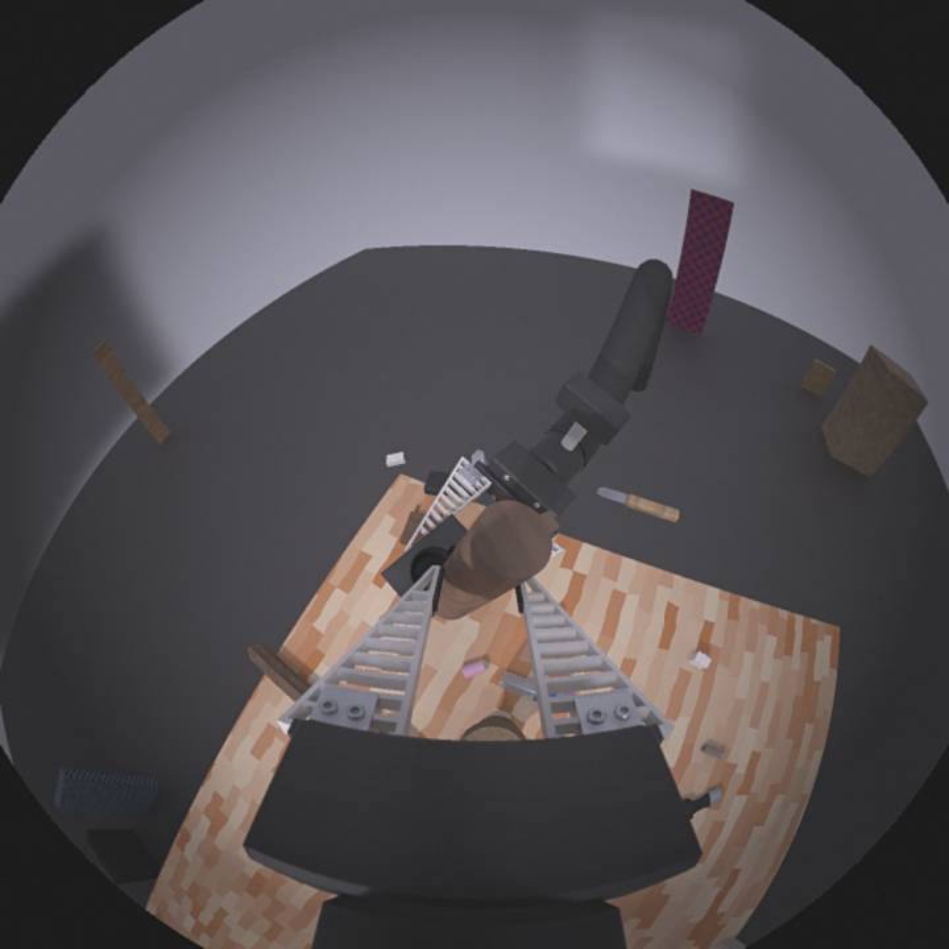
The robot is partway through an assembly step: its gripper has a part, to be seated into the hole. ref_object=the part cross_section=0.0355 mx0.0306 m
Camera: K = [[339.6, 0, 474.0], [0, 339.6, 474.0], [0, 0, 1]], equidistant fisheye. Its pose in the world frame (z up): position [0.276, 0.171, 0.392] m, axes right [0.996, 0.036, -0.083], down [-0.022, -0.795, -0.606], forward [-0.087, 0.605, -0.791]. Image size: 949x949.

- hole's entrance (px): x=435, y=570
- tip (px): x=450, y=596
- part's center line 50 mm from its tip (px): x=472, y=576
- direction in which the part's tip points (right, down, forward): [-0.29, 0.52, 0.81]
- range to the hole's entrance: 22.4 cm

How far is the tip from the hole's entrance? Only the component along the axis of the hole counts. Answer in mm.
Can't tell exactly from nearly end-on: roughly 0 to 14 mm. A look from the side would help.
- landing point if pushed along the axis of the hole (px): x=450, y=597
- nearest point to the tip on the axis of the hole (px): x=435, y=569
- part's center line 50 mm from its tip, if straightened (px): x=453, y=589

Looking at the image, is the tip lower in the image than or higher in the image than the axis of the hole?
lower

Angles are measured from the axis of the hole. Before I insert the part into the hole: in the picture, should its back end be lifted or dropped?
Dropped

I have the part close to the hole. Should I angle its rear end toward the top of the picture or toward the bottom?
Bottom

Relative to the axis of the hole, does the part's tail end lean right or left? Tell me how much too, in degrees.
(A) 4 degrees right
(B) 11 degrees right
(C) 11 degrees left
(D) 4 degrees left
B

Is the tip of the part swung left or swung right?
It's swung left.

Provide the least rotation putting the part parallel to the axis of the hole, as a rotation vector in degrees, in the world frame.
[8, -10, -4]

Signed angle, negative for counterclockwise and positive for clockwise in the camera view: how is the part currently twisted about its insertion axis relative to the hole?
16°

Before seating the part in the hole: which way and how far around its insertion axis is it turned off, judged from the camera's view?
clockwise 16°

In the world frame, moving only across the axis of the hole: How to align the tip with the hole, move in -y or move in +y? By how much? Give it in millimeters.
+y, 16 mm

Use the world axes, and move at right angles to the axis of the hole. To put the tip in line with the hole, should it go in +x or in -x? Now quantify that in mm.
-x, 10 mm

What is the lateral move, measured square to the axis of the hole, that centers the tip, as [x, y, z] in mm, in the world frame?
[-9.6, 16.3, 5.6]
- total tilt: 13 degrees
